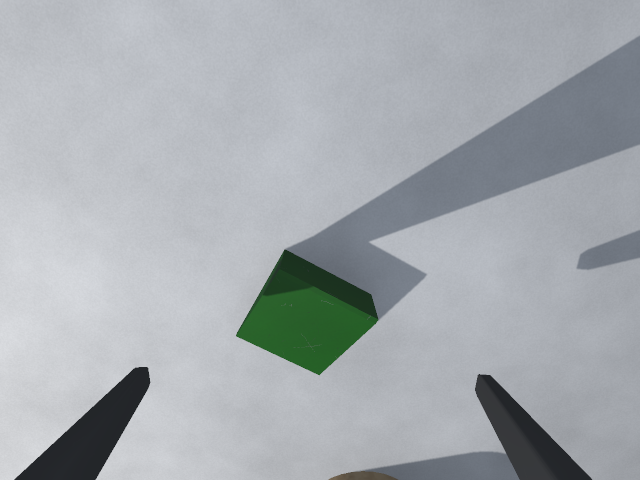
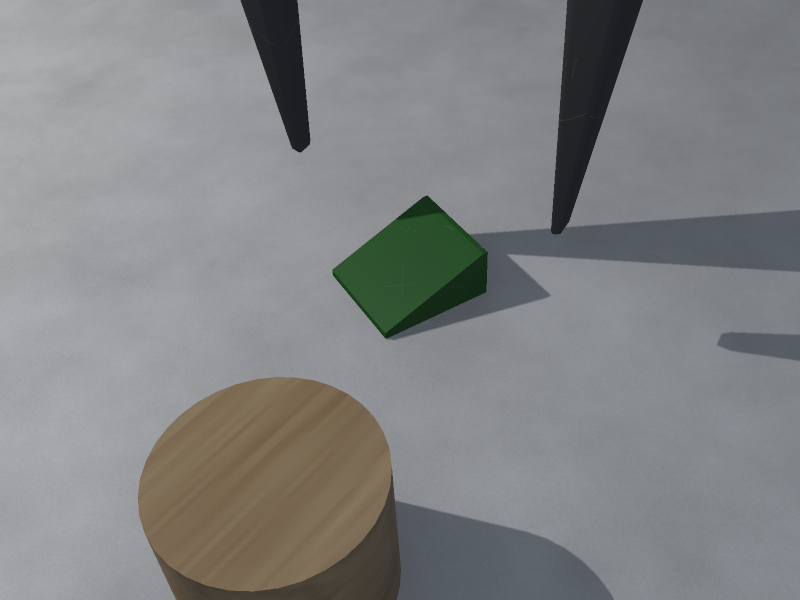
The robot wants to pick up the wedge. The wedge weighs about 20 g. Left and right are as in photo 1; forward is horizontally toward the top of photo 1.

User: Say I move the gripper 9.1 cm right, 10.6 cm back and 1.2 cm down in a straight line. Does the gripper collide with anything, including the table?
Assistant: Yes
